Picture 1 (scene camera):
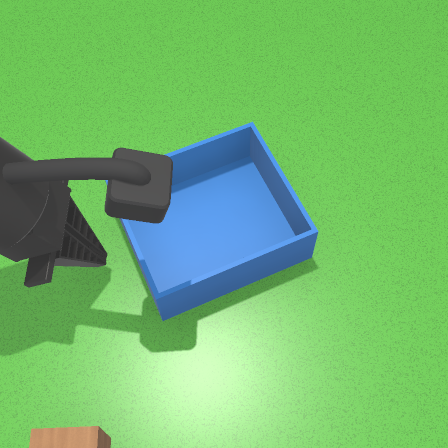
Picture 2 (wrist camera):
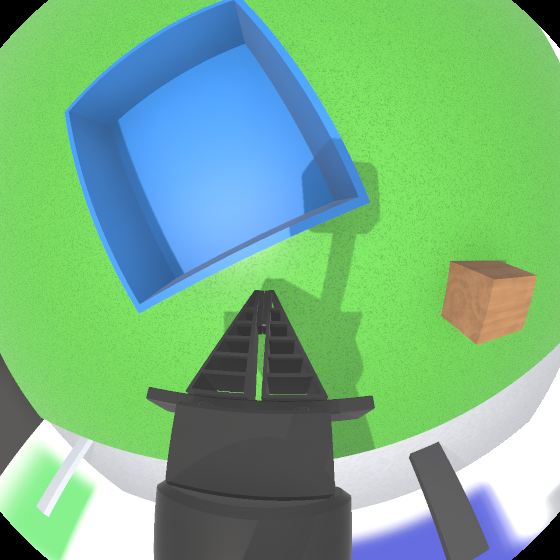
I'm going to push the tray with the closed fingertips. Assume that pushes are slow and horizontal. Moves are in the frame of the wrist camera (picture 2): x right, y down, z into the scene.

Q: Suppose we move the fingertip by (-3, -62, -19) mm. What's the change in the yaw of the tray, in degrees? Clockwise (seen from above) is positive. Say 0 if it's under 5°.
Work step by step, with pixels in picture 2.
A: The push goes from (264, 295) to (257, 177).
In picture 2, it goes mostly up.
The center of mass is at (195, 142).
The push's line passes right of the center of mass.
Pushing up, right of the center of mass, turns it counterclockwise.
Answer: -12

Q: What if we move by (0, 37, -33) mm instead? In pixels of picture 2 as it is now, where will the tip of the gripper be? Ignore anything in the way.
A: (260, 381)
